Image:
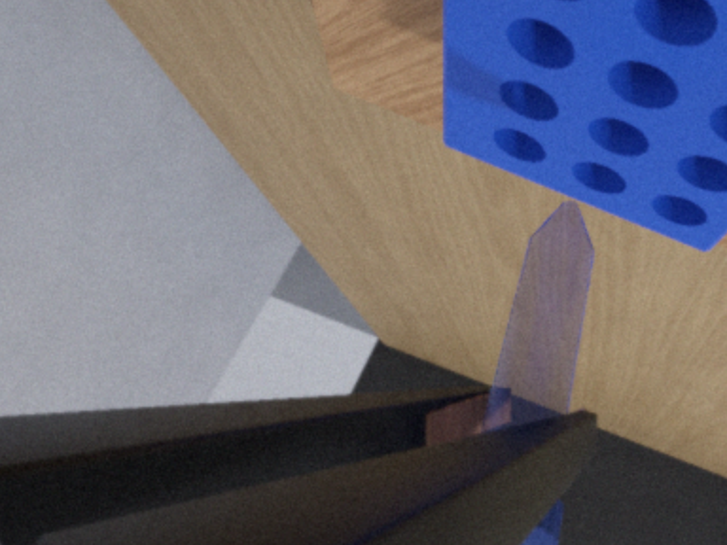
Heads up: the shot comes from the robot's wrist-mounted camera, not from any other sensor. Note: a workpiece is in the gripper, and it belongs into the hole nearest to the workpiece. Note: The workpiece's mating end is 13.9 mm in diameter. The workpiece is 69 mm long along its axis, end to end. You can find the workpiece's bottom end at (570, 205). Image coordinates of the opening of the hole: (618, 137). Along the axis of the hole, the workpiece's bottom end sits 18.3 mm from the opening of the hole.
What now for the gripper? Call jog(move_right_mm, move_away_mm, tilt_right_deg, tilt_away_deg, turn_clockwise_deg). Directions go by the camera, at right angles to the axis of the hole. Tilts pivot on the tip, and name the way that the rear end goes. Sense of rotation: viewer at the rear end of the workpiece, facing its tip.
jog(4.2, -3.5, -8, 18, 0)
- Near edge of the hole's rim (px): (624, 121)
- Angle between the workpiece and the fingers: 51 deg
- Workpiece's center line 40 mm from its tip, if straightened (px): (499, 379)
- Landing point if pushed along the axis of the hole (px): (597, 138)
